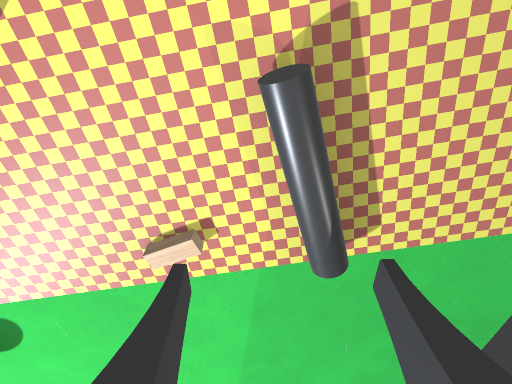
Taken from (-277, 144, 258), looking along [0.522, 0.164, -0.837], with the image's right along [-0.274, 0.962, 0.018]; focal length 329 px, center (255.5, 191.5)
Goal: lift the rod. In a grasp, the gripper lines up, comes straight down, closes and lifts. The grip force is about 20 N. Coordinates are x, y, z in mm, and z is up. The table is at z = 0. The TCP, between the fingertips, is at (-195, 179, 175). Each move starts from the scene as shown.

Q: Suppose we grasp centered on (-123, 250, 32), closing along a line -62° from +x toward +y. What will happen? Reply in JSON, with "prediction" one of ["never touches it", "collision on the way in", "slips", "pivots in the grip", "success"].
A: {"prediction": "slips"}

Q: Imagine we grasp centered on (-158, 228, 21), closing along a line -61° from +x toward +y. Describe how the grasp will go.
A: It's held firmly, and lifts cleanly.

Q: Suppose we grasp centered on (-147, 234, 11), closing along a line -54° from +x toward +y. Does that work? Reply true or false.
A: true

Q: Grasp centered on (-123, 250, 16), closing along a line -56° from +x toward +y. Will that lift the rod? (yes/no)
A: yes

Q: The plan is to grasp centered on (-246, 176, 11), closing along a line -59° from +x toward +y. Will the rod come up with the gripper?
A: No.

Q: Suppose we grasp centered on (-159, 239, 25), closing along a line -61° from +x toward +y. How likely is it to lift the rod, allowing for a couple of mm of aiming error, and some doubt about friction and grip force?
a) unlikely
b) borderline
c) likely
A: b

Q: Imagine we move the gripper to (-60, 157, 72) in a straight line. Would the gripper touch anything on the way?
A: No

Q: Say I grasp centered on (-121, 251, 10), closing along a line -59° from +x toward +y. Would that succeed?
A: Yes.

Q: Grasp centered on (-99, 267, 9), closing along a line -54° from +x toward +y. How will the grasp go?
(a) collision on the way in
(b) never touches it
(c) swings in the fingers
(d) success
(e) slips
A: d

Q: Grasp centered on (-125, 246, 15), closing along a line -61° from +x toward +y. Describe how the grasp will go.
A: It's held firmly, and lifts cleanly.
